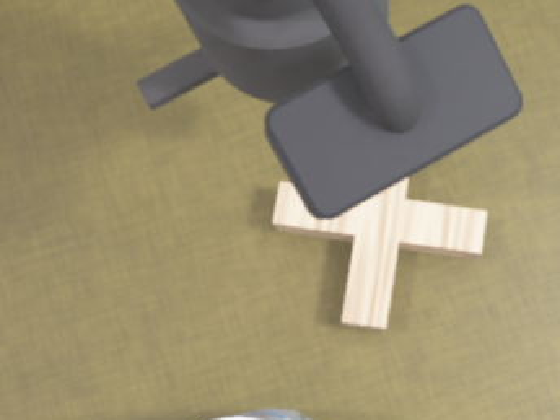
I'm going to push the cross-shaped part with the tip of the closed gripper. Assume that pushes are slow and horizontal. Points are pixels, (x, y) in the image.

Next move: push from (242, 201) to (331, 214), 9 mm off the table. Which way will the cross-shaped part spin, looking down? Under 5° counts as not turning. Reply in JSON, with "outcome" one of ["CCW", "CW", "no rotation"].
{"outcome": "no rotation"}
